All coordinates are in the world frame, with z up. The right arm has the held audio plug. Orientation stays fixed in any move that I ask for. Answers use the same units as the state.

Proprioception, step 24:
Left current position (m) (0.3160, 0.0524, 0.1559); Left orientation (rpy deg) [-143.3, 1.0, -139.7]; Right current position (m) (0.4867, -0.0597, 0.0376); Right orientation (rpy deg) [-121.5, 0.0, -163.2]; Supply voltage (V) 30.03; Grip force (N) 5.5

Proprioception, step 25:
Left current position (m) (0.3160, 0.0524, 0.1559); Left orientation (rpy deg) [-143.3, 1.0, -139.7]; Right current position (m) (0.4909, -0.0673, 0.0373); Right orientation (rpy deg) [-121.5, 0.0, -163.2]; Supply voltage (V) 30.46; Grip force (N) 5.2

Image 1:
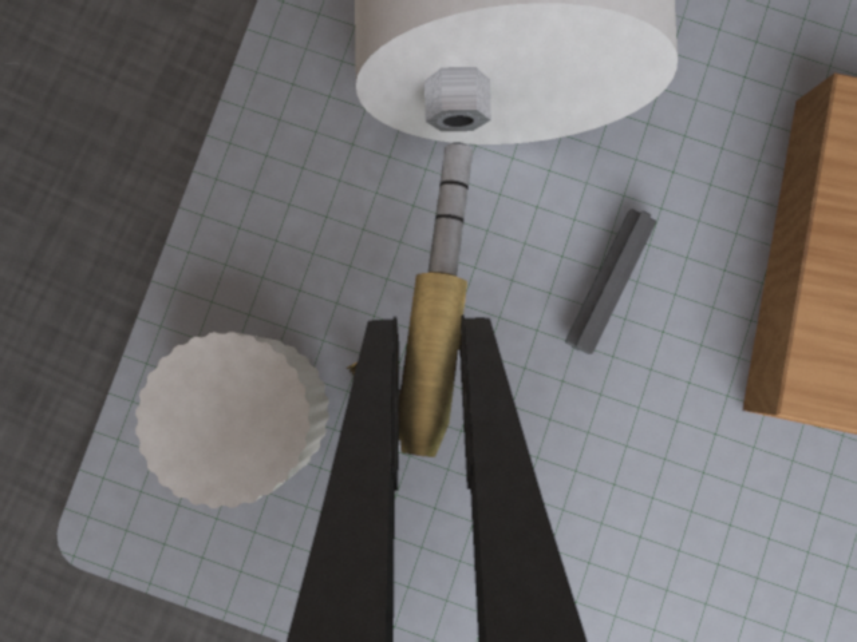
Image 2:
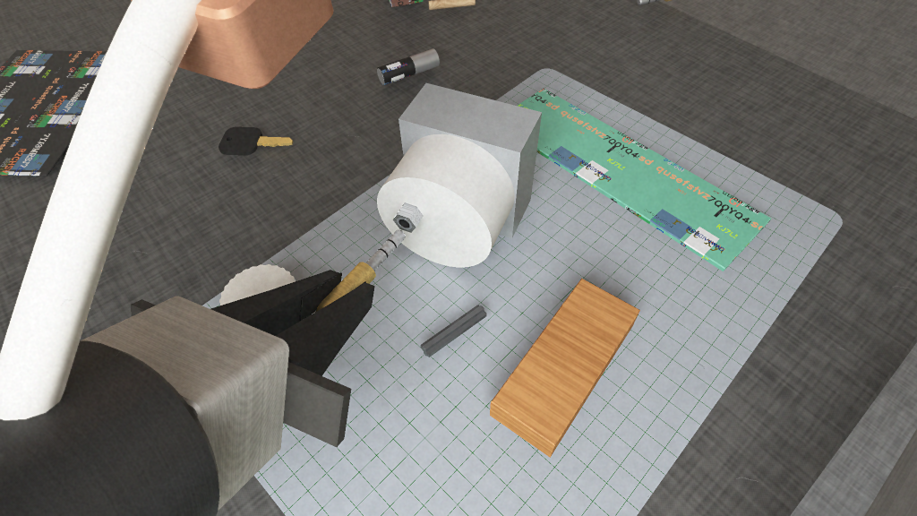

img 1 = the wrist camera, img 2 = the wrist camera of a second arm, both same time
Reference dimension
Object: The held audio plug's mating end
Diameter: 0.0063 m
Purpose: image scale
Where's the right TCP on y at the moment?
-0.0673
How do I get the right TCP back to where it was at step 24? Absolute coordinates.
(0.4867, -0.0597, 0.0376)
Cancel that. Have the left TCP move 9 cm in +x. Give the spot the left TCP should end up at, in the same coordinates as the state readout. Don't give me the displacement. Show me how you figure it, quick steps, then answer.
Now at (0.3160, 0.0524, 0.1559)
Move by (0.0900, 0.0000, 0.0000)
x: 0.3160 + 0.0900 = 0.4060
y: 0.0524 + 0.0000 = 0.0524
z: 0.1559 + 0.0000 = 0.1559
Final answer: (0.4060, 0.0524, 0.1559)
